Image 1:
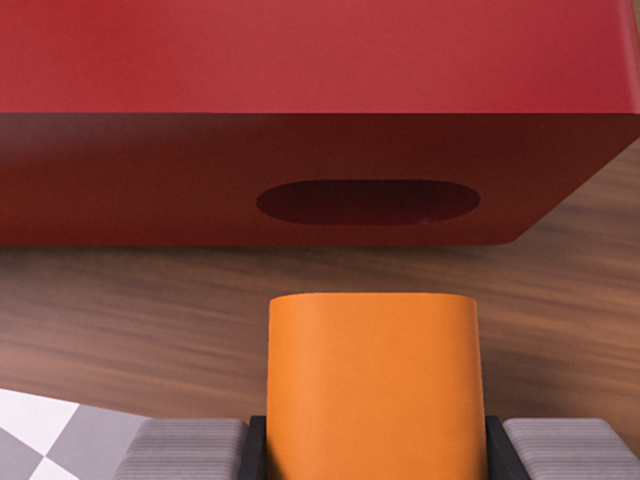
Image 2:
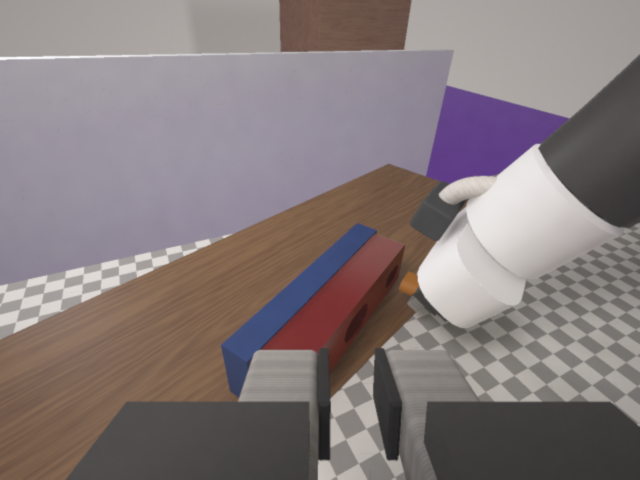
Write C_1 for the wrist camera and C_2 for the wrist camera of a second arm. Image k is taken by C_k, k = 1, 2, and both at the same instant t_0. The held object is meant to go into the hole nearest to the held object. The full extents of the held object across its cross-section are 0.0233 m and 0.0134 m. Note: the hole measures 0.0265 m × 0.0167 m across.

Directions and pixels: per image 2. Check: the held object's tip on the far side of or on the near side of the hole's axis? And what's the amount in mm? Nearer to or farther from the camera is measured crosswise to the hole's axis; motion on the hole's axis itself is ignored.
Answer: far side, 0.3 mm
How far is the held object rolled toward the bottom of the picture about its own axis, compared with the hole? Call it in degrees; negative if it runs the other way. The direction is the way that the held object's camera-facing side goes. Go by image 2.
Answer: 0
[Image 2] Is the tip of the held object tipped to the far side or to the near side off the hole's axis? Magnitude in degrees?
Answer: 0 degrees
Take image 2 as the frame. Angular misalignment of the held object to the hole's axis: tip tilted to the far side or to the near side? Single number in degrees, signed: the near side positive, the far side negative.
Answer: 0
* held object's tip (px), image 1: [371, 303]
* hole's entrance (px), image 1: [367, 205]
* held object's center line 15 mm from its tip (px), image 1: [374, 443]
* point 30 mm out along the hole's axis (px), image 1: [373, 475]
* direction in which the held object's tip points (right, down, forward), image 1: [0.00, -0.96, 0.28]
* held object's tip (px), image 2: [404, 281]
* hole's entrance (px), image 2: [391, 276]
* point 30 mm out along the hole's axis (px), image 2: [423, 289]
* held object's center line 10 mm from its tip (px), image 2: [414, 285]
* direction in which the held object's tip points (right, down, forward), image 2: [-0.83, -0.34, 0.44]
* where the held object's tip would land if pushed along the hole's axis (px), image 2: [391, 276]
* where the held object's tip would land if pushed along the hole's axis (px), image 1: [369, 205]
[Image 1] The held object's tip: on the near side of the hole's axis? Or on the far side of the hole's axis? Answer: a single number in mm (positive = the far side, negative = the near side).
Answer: 0.2
